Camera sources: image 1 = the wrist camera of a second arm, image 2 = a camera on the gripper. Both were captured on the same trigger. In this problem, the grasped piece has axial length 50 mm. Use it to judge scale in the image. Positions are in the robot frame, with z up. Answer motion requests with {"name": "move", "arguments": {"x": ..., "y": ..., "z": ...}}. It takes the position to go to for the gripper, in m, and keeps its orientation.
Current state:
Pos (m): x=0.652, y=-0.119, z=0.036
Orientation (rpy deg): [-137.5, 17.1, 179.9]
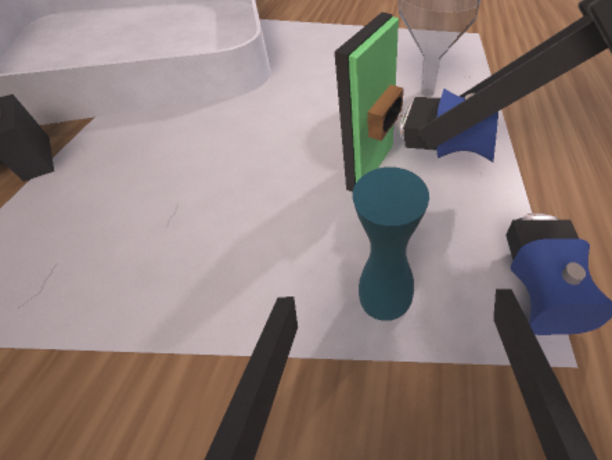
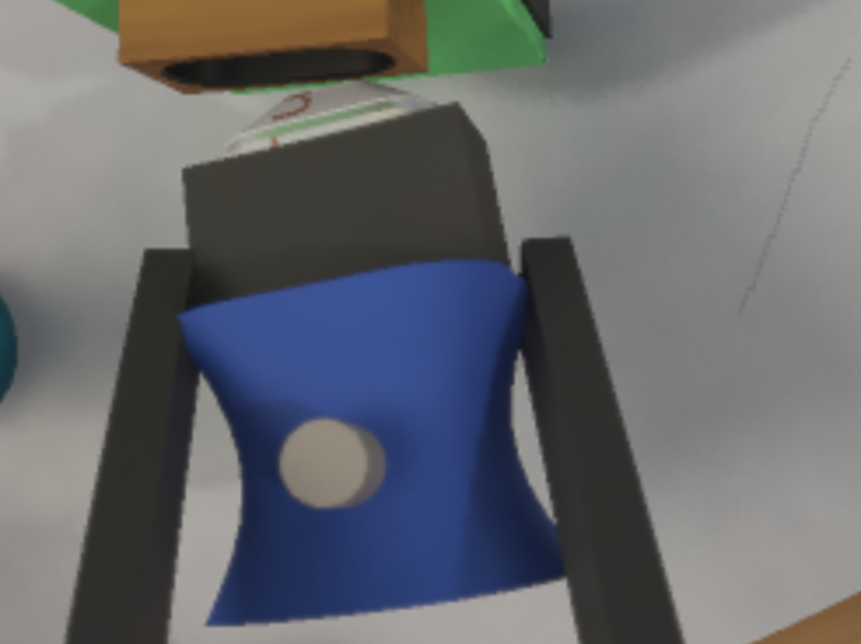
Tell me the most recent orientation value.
[-137.5, 17.1, 179.9]
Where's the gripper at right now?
x=0.652, y=-0.119, z=0.036
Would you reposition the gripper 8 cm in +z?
{"name": "move", "arguments": {"x": 0.652, "y": -0.119, "z": 0.116}}
